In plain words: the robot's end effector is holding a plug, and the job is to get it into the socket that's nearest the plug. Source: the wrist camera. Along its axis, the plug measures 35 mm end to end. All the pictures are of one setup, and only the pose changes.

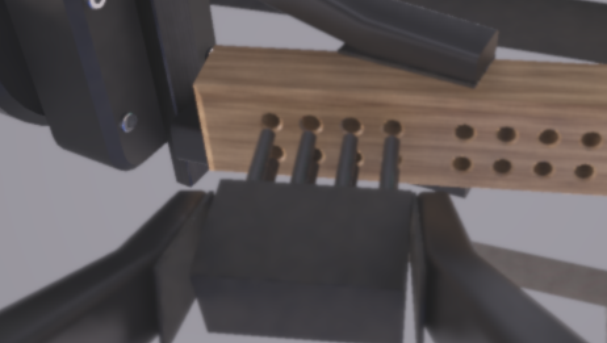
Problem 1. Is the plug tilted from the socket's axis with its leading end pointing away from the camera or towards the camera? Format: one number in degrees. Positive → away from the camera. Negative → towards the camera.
-6

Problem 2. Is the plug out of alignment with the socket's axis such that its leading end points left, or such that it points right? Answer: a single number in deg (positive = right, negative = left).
-2

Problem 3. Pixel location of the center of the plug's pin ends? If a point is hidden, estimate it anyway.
(330, 152)

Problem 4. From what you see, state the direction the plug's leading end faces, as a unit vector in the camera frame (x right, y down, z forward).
[0.09, -0.67, 0.74]

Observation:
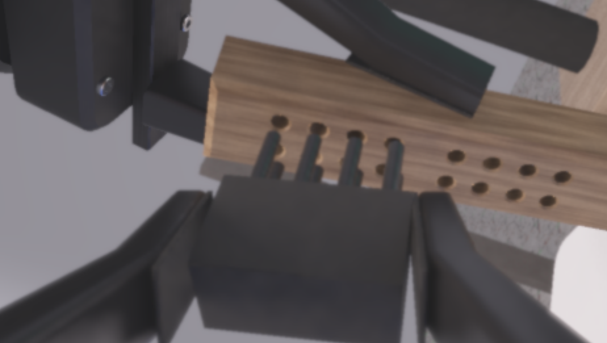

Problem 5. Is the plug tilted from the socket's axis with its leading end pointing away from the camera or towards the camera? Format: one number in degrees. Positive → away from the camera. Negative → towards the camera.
1

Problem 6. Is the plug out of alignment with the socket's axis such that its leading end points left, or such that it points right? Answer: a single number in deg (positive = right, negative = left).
5

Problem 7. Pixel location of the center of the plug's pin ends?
(335, 157)

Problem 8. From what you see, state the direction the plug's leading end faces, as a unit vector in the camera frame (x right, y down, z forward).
[0.12, -0.62, 0.78]
